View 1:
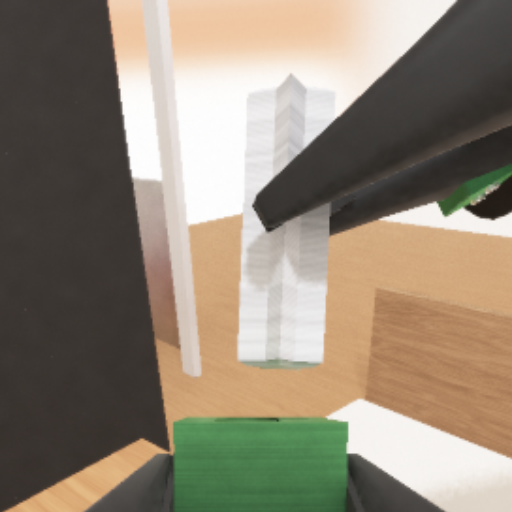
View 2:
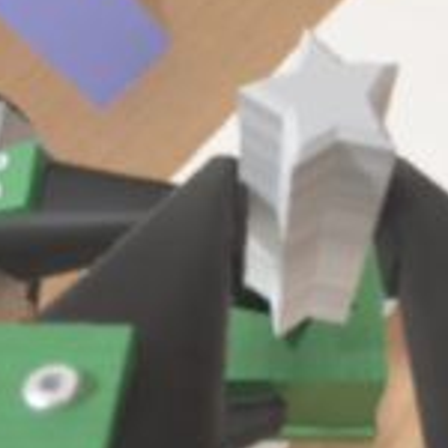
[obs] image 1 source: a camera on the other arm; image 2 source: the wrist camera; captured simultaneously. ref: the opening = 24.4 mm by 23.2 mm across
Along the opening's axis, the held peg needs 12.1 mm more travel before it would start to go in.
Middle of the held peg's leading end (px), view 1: (279, 367)
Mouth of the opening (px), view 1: (257, 419)
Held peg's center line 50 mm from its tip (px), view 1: (289, 146)
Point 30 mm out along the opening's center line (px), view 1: (257, 289)
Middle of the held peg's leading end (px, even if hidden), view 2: (299, 288)
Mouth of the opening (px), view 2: (292, 287)
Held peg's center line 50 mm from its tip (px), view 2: (320, 142)
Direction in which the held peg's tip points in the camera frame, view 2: [-0.02, 0.50, 0.86]
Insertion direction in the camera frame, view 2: [0.00, 0.53, 0.85]
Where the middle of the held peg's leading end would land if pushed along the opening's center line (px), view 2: (297, 314)
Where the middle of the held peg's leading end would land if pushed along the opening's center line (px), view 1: (279, 419)

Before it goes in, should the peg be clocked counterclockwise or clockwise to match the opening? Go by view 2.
counterclockwise

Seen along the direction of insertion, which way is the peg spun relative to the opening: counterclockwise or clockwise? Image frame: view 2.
It's spun clockwise.

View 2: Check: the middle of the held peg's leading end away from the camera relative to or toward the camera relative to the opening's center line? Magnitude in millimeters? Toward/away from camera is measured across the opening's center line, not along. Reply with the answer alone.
Toward, 5.3 mm

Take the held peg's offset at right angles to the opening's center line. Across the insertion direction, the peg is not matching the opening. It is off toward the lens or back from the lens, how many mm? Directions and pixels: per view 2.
Toward the lens, 5.3 mm.

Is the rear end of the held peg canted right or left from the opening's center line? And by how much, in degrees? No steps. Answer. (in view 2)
Right, 1°

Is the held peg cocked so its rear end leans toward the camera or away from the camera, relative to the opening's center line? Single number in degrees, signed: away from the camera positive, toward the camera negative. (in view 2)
-2

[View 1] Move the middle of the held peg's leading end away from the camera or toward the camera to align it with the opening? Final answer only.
Toward

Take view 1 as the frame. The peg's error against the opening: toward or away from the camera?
Away
